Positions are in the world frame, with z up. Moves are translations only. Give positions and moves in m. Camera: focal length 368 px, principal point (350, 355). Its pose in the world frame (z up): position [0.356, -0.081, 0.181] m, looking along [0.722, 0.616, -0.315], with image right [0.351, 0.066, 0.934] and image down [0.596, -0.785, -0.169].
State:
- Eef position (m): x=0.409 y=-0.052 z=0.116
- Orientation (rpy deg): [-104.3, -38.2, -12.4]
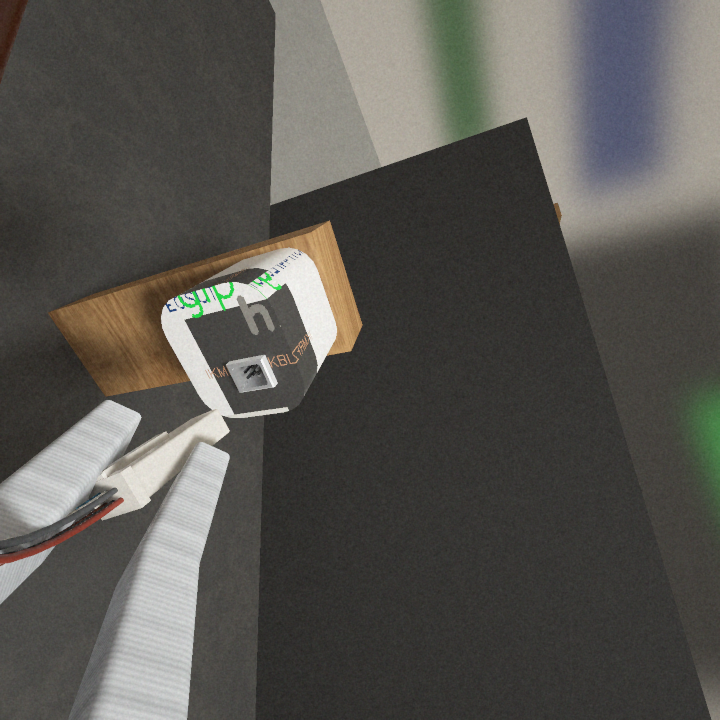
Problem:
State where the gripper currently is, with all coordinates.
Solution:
x=0.409 y=-0.052 z=0.116

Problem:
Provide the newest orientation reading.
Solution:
[-104.3, -38.2, -12.4]

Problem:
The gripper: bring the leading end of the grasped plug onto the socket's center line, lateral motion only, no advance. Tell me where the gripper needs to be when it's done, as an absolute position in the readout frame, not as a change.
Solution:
x=0.409 y=-0.052 z=0.116
